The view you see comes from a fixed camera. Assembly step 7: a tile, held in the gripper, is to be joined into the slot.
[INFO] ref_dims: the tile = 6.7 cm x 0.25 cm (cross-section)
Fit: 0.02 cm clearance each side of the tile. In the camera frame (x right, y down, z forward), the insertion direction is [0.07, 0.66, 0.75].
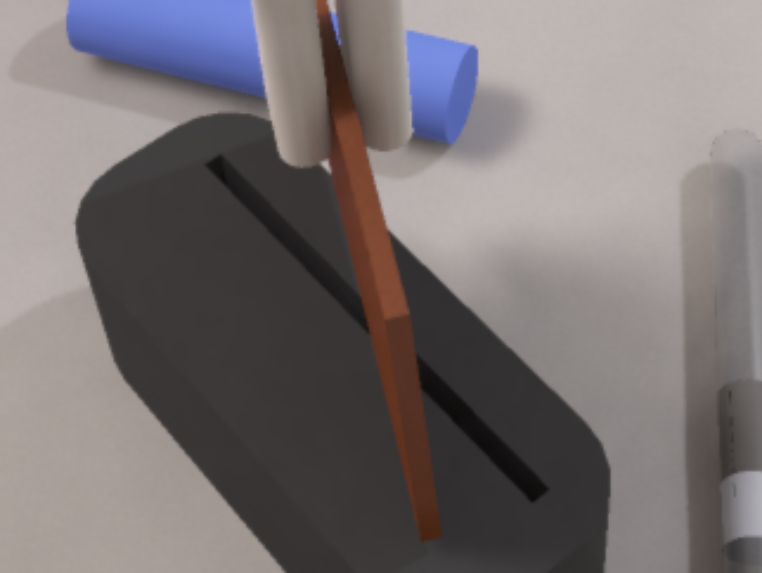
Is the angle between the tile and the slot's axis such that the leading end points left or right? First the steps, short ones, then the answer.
Leading end at (372, 300)
30 mm back along its center line: (347, 158)
If it were straight, that would be at (355, 151)
The difference has a component of 8.8 px left
At about 8.78 px/mm, that's 8.8 / 8.78 = 1.0 mm
Its rear end leans asin(1.0 / 30) = 2° that way, so its leading end points right
So: right
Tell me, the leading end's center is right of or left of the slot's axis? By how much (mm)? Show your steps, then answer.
Leading end at (372, 300), slot at (364, 314)
Gap along the axis ≈ 2.7 mm
Pushed straight in, it lands at (373, 312)
Its miss has a component of 9.6 px right
Scale that way ≈ 7.84 px/mm
Offset = 9.6 / 7.84 = 1.2 mm
So: right, 1.2 mm
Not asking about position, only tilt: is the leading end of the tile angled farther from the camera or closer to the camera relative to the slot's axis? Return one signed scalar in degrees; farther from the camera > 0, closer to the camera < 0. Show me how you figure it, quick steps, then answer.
If it were straight, the tile would be seen about 34° from end-on
It's seen about 33° from end-on
Its rear end leans 34 - 33 = 1° closer to the camera, so its leading end points farther from the camera
So: +1
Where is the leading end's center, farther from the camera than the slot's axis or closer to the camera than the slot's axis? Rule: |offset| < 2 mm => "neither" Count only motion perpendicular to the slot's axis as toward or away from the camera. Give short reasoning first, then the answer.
Leading end at (372, 300), slot at (364, 314)
Gap along the axis ≈ 2.7 mm
Pushed straight in, it lands at (373, 312)
Its miss has a component of 0.7 px farther from the camera
Scale that way ≈ 6.55 px/mm
Offset = 0.7 / 6.55 = 0.1 mm
So: neither
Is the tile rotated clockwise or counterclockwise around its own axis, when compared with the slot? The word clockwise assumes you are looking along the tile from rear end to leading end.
clockwise
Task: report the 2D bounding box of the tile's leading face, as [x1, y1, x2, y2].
[314, 102, 441, 539]
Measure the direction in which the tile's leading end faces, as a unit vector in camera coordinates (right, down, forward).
[0.10, 0.63, 0.77]
